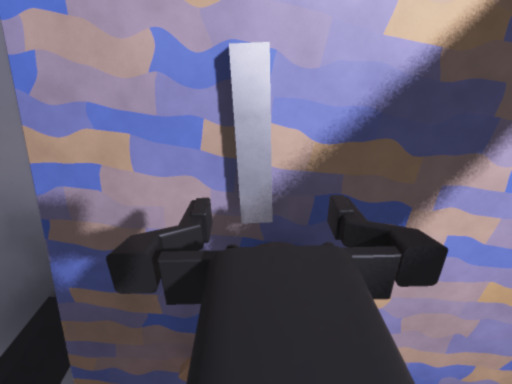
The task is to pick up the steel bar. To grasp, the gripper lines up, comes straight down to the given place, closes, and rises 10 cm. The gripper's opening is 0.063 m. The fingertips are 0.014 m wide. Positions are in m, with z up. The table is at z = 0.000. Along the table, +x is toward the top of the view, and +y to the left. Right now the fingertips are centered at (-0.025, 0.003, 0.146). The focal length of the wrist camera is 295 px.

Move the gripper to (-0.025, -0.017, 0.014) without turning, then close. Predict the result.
A finger hits the steel bar on the way in.
